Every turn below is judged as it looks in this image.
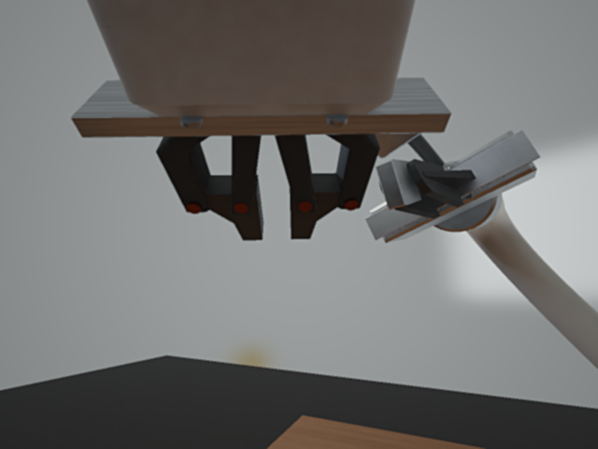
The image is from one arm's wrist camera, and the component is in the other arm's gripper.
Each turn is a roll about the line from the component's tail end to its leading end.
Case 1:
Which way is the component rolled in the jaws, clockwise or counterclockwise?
clockwise
